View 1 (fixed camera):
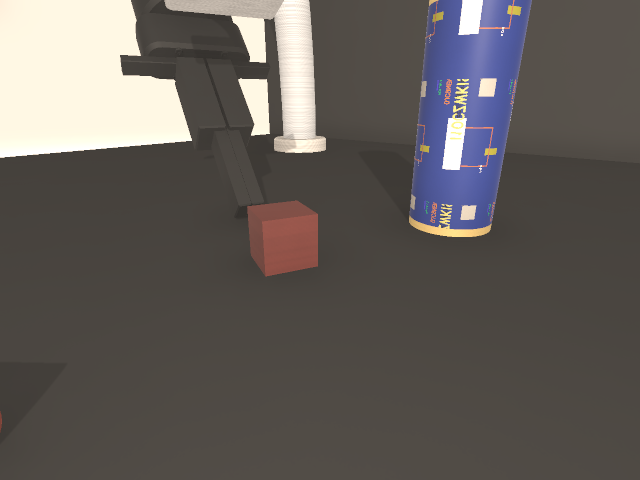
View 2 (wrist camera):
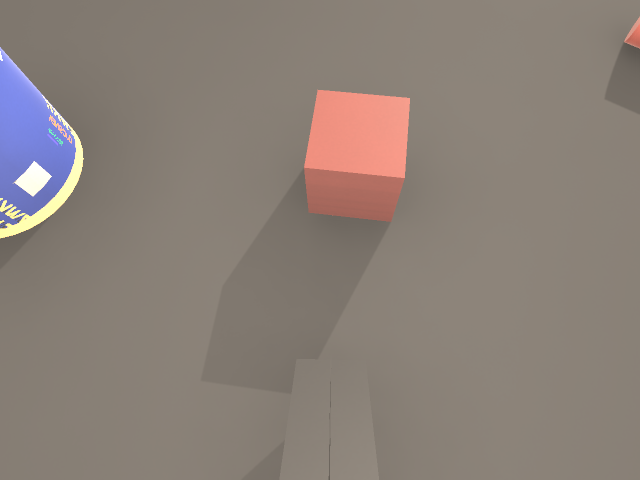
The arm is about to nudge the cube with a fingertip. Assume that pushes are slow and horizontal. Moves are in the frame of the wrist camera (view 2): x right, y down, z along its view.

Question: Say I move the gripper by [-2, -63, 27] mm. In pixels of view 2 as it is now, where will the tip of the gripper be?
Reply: [322, 166]

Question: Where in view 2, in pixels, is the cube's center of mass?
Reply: [356, 158]

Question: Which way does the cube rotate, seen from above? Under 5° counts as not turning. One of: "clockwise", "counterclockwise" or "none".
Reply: clockwise

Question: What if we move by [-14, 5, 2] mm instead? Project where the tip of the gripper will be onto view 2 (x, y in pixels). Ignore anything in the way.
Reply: [280, 400]
